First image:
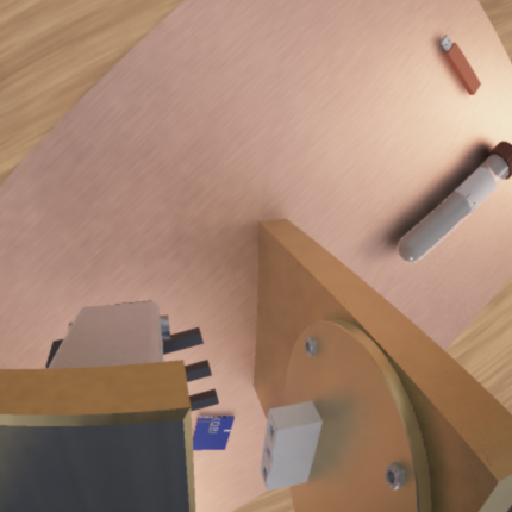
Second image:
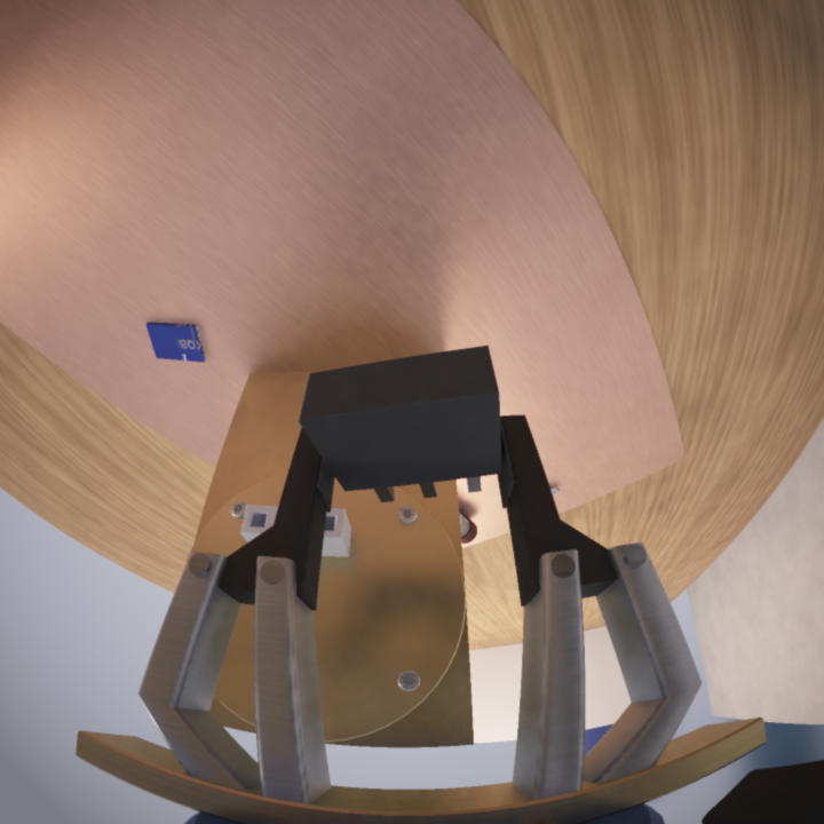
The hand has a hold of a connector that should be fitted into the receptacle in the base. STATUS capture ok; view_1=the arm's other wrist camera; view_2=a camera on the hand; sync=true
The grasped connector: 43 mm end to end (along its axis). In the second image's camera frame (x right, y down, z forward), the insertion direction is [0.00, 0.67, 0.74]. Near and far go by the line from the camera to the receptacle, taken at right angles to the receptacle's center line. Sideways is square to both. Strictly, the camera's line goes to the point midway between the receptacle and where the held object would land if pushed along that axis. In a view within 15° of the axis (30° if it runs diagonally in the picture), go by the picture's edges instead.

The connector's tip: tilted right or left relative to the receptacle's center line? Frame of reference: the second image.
Right

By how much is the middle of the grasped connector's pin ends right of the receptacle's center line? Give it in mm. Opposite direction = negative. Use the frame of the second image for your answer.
+42.5

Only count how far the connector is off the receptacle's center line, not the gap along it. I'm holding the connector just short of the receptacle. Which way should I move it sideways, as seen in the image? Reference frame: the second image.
Left.

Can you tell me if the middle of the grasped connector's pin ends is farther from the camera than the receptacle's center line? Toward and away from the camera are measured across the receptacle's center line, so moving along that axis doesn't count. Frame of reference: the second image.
No

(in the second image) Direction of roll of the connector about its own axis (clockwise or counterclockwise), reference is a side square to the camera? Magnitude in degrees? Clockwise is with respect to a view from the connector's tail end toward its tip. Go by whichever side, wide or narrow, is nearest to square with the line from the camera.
13 degrees clockwise

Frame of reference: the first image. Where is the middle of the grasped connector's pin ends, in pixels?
(209, 367)

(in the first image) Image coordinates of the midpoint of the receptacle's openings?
(267, 452)

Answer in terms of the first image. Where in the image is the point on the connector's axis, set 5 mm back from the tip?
(193, 372)

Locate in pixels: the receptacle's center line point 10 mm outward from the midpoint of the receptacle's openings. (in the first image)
(240, 457)

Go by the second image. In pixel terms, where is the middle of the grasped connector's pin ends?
(430, 491)

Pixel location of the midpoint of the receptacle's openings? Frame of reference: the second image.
(291, 521)

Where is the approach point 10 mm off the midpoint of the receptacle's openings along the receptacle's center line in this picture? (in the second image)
(283, 506)

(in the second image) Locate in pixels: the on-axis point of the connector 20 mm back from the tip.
(417, 450)

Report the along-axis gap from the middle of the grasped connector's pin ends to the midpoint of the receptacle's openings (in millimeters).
21.6

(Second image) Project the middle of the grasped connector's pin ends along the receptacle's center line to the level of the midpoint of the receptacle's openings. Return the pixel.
(427, 525)

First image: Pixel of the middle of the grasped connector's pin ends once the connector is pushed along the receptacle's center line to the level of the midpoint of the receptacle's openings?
(279, 357)

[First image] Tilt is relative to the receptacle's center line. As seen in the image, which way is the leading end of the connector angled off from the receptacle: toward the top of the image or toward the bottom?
top

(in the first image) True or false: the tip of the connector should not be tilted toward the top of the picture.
True

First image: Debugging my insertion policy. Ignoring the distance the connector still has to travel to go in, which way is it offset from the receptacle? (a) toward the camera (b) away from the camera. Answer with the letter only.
a

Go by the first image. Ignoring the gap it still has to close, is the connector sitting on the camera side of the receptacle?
Yes
